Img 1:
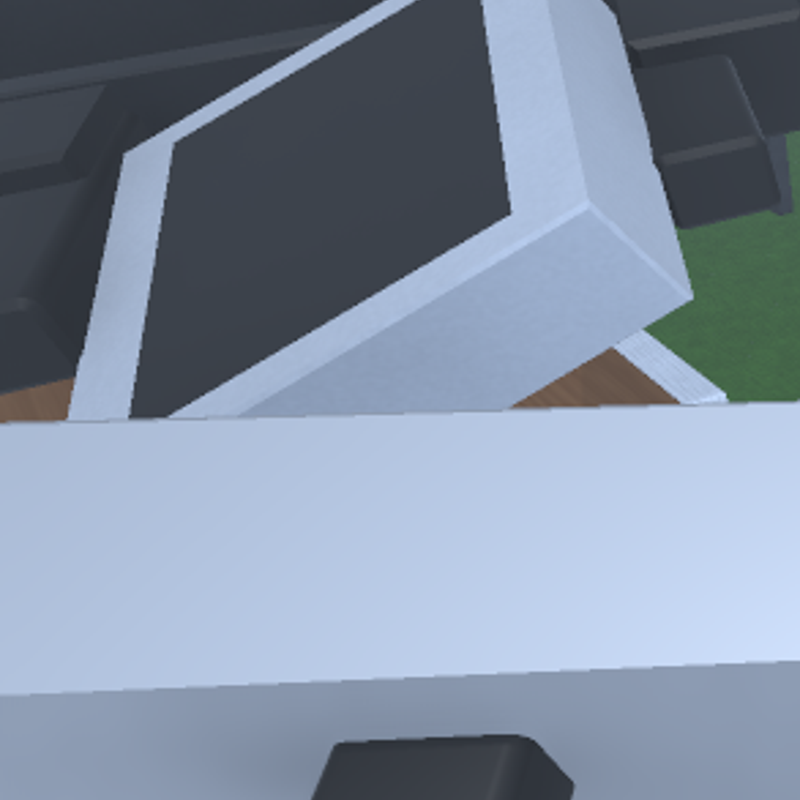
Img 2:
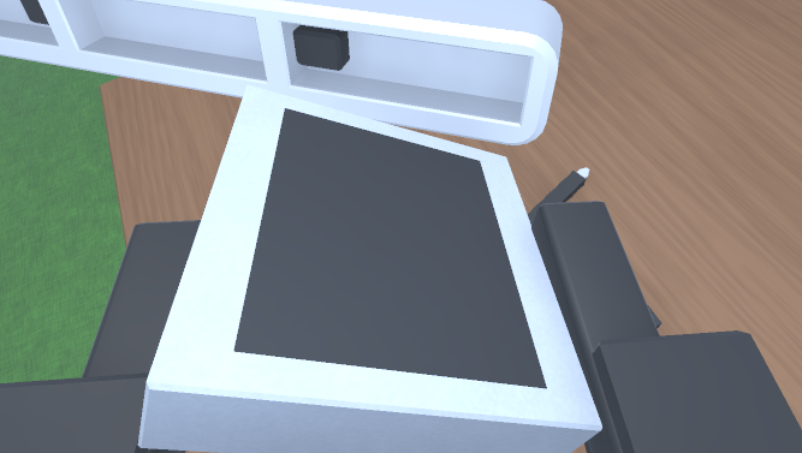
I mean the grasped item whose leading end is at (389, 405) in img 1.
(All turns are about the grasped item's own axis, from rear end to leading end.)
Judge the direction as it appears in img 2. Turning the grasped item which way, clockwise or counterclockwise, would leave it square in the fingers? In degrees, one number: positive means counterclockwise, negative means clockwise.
+21

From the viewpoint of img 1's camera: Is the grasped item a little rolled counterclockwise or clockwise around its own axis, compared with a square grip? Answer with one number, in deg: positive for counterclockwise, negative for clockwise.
+21
